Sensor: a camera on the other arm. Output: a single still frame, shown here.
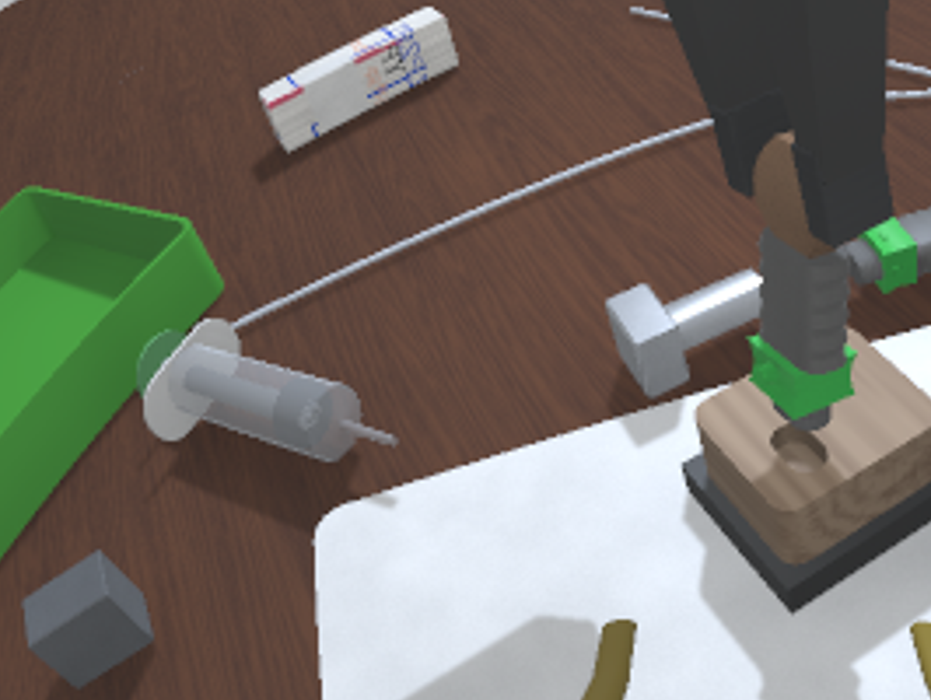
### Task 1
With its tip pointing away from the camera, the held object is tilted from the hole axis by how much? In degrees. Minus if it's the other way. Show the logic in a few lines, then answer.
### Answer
Tip at (801,412)
30 mm back along its center line: (803,300)
If it were straight, that would be at (790,317)
The difference has a component of 18.5 px further from the camera
At about 3.22 px/mm, that's 18.5 / 3.22 = 5.7 mm
Its rear end leans asin(5.7 / 30) = 11° that way, so its tip points nearer to the camera
Answer: -11

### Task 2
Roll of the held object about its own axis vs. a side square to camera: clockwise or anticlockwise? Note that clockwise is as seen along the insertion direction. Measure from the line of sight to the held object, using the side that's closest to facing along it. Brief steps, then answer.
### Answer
Across its tip, its midline runs from (784,419) to (817,405)
Square to the camera, that would run from (781,411) to (821,412)
So it's rolled about 36° anticlockwise
Answer: anticlockwise

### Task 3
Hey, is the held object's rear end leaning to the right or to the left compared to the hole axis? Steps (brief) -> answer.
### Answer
Tip at (801,412)
30 mm back along its center line: (803,300)
If it were straight, that would be at (790,317)
The difference has a component of 14.2 px to the right
At about 4.74 px/mm, that's 14.2 / 4.74 = 3.0 mm
Its rear end leans asin(3.0 / 30) = 6° that way, so its tip points to the left
Answer: right

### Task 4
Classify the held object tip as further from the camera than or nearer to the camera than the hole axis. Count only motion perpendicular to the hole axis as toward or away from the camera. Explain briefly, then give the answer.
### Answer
Tip at (801,412), hole at (799,447)
Gap along the axis ≈ 10.2 mm
Pushed straight in, it lands at (804,440)
Its miss has a component of 6.7 px further from the camera
Scale that way ≈ 3.25 px/mm
Offset = 6.7 / 3.25 = 2.1 mm
Answer: further

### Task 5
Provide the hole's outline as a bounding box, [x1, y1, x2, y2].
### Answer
[770, 423, 828, 472]

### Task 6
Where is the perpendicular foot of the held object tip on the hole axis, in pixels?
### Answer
(795,419)

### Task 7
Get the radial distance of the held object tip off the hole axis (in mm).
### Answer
2.5
